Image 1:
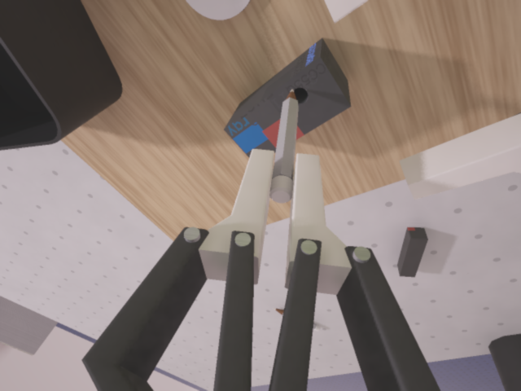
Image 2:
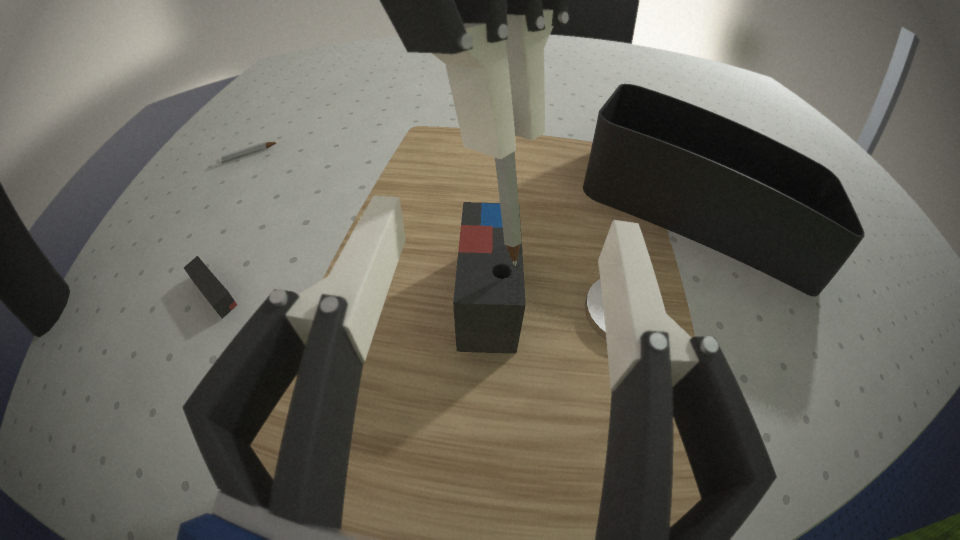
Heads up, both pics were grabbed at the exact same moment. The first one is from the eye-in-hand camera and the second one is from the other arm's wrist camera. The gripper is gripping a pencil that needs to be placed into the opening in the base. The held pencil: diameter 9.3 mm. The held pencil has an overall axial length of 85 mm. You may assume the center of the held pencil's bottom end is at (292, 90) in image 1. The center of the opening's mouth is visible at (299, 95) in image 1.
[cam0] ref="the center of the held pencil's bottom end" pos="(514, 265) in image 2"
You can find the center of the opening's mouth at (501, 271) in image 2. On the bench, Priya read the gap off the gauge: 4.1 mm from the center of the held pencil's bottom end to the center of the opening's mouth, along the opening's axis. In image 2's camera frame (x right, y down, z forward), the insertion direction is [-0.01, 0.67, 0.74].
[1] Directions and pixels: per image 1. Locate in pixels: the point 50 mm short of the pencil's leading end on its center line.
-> (286, 142)
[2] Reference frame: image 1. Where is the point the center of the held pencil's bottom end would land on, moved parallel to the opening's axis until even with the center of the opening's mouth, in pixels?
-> (293, 87)
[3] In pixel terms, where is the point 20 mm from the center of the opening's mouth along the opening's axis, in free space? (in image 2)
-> (504, 243)
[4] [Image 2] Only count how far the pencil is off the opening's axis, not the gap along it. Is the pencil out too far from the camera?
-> Yes
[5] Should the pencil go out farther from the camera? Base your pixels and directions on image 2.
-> No
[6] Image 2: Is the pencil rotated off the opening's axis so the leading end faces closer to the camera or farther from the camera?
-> closer
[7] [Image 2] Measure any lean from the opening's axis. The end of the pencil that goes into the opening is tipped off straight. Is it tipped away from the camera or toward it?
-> toward
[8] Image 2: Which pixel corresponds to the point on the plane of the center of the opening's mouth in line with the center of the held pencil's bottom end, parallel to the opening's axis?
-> (514, 270)
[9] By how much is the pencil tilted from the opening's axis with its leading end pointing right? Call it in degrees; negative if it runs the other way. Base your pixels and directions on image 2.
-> 8
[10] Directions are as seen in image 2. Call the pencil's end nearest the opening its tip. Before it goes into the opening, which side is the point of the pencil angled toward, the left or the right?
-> It's angled toward the right.
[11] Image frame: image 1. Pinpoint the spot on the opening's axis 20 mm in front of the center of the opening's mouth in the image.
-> (296, 109)
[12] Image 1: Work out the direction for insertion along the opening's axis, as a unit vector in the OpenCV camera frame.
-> [0.17, -0.65, 0.74]
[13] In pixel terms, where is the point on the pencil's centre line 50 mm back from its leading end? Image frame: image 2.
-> (507, 181)
